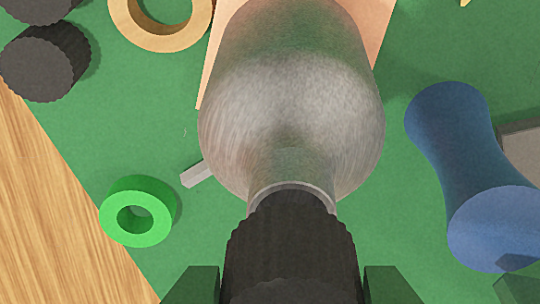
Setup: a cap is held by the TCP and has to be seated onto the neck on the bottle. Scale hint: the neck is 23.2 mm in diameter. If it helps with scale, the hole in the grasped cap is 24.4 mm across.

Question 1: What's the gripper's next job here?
It's lined up and straight, so push it straight on.

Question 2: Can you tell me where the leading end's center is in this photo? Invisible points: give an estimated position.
(290, 254)

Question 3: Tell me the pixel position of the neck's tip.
(291, 219)

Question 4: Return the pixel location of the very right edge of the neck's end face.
(335, 219)

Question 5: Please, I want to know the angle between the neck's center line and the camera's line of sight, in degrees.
42

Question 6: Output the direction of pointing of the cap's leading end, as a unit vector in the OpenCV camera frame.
[-0.02, -0.37, 0.93]

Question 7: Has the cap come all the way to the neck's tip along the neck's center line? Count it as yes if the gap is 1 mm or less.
no

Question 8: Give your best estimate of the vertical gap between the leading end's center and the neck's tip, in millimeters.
11.6

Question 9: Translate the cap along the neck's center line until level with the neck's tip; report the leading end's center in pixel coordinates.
(290, 219)

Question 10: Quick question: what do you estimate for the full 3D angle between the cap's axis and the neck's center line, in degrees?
1
